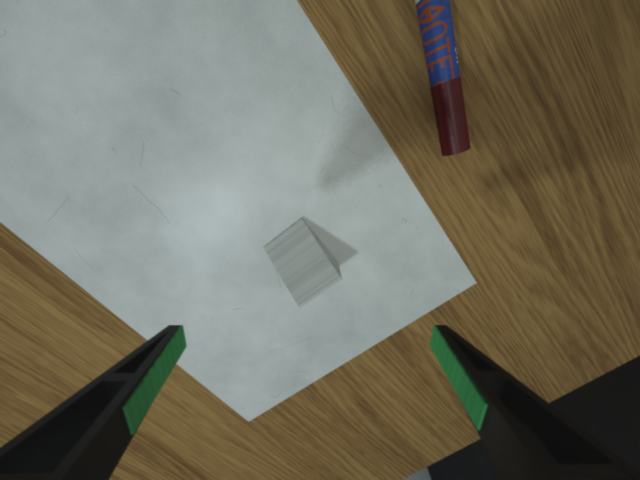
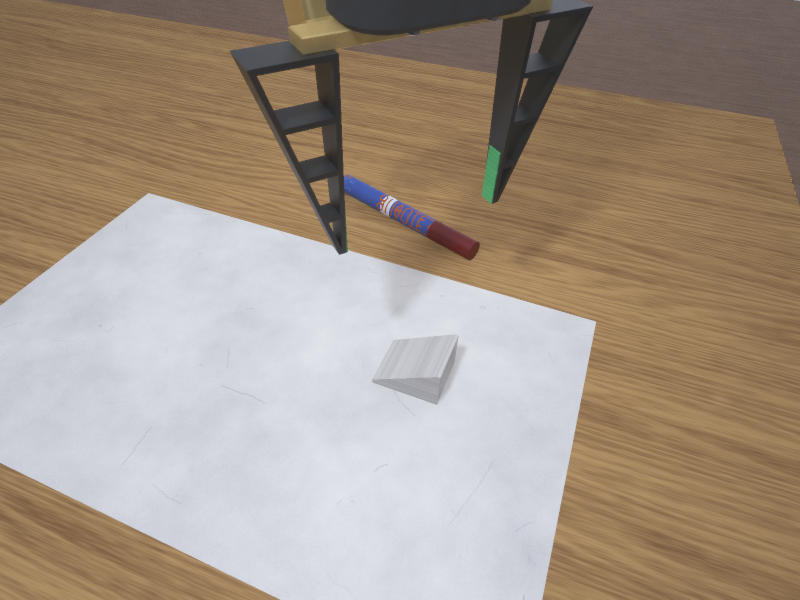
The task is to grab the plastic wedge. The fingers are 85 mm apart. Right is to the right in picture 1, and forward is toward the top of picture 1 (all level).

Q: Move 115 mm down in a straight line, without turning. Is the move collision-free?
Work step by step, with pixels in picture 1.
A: Path of the gripper's tip: (309, 335) to (311, 231)
Height above the table: 107 mm to -8 mm
After 108 mm, a finger hits the table at (370, 240).
Answer: No.
